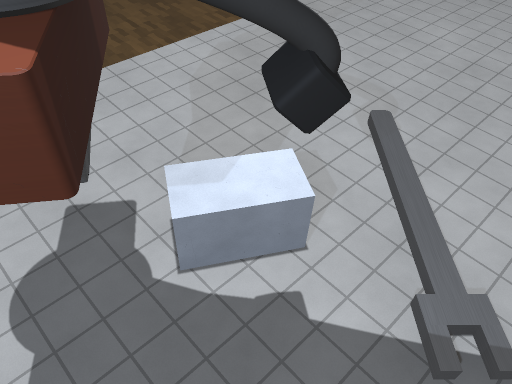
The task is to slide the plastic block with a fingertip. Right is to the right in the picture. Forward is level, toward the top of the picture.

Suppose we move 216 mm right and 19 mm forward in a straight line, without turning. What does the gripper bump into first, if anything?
Nothing
